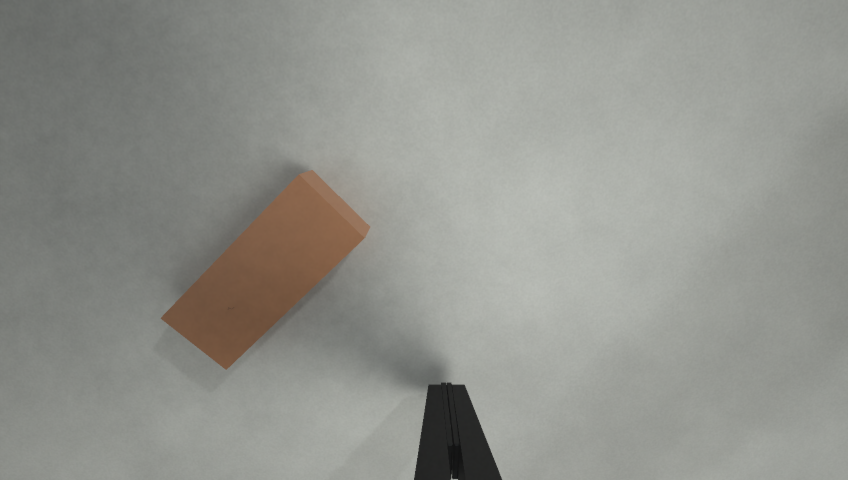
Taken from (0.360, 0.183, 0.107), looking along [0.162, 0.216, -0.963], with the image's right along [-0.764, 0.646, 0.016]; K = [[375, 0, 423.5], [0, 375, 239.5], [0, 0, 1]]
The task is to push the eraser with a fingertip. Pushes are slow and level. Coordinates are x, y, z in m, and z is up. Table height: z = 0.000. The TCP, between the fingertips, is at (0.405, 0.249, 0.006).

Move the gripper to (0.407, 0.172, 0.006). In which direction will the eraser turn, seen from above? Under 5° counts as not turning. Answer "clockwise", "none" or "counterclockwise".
counterclockwise

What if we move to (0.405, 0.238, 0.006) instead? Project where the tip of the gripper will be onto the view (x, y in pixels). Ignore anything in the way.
(423, 374)
